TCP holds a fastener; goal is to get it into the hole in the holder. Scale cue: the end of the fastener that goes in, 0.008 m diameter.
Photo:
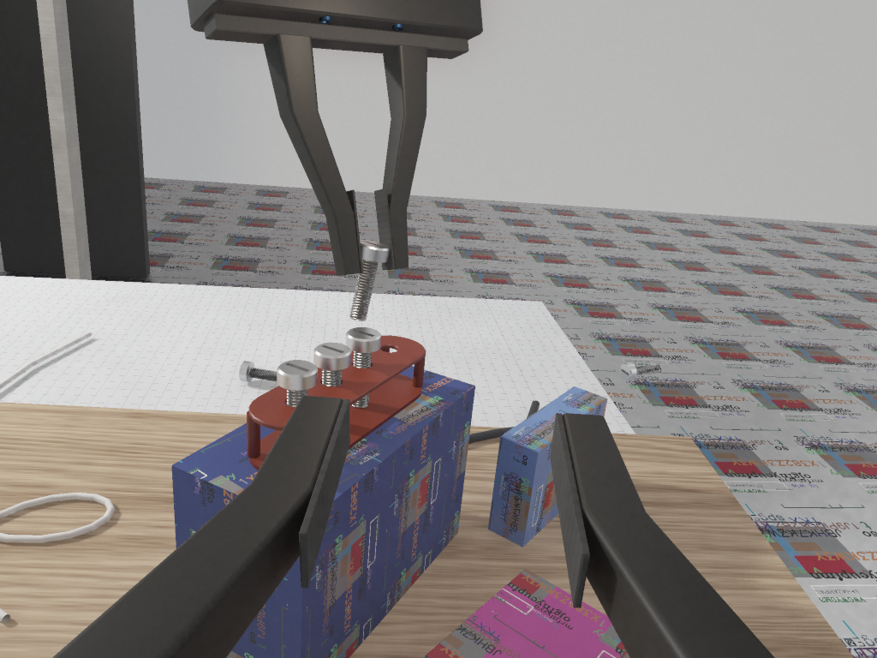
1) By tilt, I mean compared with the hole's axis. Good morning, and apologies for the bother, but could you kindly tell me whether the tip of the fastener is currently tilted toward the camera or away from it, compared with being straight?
Toward
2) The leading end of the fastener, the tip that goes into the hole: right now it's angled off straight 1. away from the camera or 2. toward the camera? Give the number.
2
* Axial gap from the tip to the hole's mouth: 15.1 mm
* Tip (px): [357, 318]
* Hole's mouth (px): [389, 348]
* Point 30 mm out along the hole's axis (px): [393, 287]
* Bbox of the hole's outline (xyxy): [380, 344, 398, 351]
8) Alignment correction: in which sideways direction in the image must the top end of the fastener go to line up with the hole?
Left
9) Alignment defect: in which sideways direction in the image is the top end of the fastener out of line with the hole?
Right
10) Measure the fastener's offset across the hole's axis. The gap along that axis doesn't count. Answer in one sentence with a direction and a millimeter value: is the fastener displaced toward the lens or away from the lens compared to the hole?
It is displaced 3.3 mm toward the lens.
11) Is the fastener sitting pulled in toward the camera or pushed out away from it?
Pulled in toward the camera, 3.3 mm.
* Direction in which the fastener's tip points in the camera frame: [-0.23, 0.93, 0.28]
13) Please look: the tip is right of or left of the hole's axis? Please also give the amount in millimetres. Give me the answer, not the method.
Left, 15.2 mm
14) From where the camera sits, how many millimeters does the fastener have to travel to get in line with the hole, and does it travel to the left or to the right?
15.2 mm, to the right
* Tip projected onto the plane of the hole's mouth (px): [356, 349]
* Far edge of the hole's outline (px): [389, 344]
